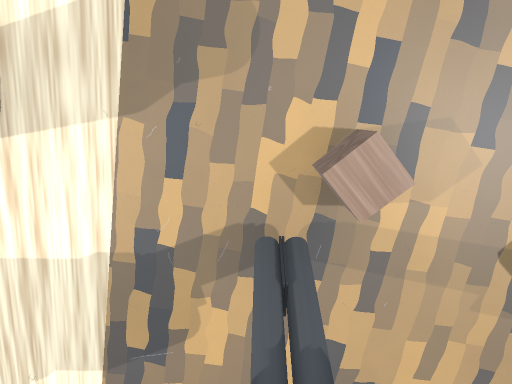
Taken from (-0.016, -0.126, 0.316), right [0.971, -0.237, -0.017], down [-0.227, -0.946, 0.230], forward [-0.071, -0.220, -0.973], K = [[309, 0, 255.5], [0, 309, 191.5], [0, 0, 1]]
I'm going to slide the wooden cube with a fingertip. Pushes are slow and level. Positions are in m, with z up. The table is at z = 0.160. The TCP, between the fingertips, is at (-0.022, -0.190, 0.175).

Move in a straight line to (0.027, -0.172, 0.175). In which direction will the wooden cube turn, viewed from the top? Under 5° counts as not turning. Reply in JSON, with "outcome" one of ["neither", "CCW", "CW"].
{"outcome": "CCW"}
